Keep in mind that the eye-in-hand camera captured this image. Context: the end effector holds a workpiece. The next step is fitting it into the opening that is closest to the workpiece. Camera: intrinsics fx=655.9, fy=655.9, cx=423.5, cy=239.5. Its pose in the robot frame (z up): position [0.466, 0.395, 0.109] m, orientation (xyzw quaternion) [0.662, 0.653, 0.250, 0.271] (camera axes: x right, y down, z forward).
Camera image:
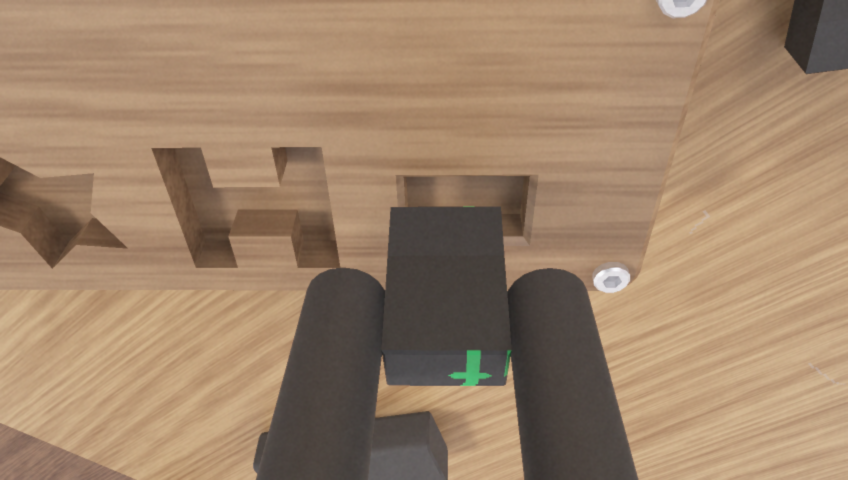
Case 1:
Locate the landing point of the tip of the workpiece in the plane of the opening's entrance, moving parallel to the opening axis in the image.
(445, 204)
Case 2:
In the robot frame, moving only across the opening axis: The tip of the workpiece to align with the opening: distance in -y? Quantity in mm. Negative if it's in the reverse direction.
-3.2
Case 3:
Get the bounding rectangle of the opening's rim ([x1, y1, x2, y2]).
[403, 180, 530, 241]
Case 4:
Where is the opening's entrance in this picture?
(465, 212)
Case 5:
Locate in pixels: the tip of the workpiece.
(445, 225)
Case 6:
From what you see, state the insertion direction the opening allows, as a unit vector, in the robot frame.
[0.00, 0.00, -1.00]
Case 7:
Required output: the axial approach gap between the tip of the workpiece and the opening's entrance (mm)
5.0
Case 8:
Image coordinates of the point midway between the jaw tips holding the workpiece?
(446, 296)
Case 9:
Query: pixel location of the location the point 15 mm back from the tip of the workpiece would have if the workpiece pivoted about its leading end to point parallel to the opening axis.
(445, 299)
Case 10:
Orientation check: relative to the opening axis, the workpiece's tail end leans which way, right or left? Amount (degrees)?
0°
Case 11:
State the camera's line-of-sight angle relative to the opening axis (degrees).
41
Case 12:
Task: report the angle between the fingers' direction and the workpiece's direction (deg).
16
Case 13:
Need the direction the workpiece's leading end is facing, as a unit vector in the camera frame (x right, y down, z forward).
[0.02, -0.78, 0.62]
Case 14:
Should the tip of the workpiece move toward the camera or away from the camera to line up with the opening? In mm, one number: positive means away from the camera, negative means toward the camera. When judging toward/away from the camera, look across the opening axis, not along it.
+1.7
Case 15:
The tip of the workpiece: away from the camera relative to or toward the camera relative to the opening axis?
Toward
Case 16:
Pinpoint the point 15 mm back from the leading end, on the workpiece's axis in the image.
(445, 309)
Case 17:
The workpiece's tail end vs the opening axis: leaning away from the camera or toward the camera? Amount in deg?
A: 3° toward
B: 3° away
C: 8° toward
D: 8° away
D
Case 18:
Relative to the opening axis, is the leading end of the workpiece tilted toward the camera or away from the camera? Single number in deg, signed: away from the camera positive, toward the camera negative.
-8
